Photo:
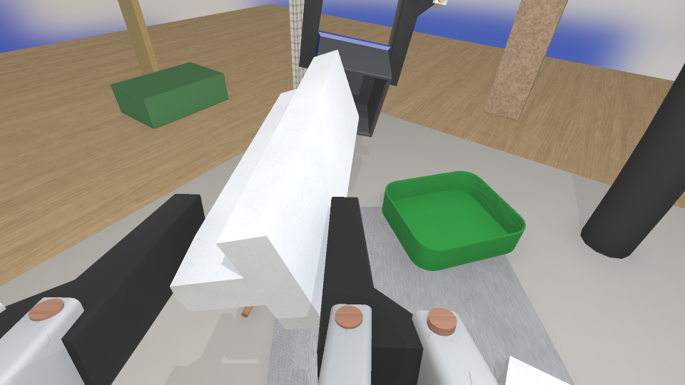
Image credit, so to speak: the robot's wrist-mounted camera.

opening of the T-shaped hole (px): [346, 103]
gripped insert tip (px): [316, 94]
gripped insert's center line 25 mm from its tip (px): [307, 117]
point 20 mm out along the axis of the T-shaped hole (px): [346, 125]
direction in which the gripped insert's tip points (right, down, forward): [0.12, -0.65, 0.75]
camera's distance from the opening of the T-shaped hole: 19.6 cm
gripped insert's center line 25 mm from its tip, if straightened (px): [312, 123]
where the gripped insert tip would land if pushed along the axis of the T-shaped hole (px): [317, 82]
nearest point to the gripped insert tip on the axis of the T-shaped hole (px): [346, 116]

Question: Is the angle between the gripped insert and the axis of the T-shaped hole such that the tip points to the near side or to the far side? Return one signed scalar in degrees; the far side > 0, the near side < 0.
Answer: 7

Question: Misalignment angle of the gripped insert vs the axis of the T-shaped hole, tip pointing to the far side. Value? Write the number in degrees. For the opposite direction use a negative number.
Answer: 7

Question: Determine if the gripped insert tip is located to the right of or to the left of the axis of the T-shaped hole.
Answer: left

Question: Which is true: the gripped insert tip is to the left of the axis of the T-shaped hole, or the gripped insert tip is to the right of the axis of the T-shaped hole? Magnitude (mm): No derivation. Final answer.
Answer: 16.7 mm left

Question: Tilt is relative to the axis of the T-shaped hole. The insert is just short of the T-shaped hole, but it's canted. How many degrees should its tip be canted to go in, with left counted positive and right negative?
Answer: +6°

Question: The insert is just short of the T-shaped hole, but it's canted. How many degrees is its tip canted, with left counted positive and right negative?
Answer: -6°

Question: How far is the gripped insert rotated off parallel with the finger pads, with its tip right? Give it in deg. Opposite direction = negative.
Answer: 5

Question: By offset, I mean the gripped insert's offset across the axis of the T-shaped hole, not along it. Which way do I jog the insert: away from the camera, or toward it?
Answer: away

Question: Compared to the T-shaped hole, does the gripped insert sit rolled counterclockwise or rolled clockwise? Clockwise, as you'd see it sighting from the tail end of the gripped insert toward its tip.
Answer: counterclockwise

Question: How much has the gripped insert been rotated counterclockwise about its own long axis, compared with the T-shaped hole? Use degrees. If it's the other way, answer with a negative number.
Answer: 30
